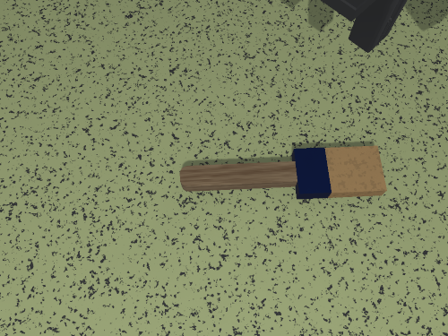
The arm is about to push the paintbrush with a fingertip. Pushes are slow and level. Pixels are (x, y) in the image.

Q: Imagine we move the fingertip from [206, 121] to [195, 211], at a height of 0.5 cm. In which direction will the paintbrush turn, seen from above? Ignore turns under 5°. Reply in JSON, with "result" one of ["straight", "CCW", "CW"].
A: {"result": "CCW"}
